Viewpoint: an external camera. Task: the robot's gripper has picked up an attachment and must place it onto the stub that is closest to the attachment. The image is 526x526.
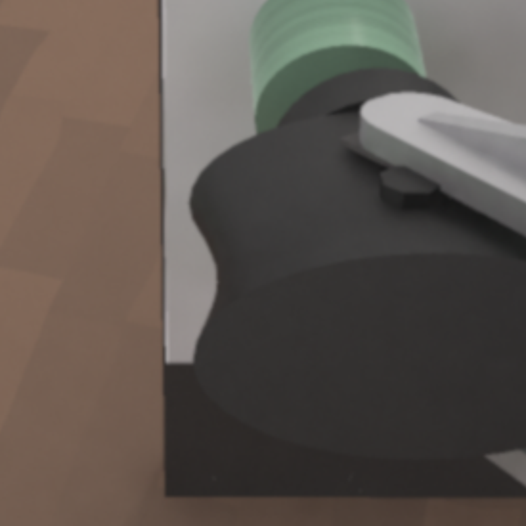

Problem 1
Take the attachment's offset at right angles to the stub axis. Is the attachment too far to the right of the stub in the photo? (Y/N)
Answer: Y
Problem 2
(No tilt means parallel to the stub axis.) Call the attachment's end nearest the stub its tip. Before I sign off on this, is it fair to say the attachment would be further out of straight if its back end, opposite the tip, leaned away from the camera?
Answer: No
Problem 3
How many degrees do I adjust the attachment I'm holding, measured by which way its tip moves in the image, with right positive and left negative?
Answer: 3°
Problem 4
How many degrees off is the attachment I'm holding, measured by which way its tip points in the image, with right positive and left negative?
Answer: -3°
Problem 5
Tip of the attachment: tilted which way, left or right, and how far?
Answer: 3° to the left
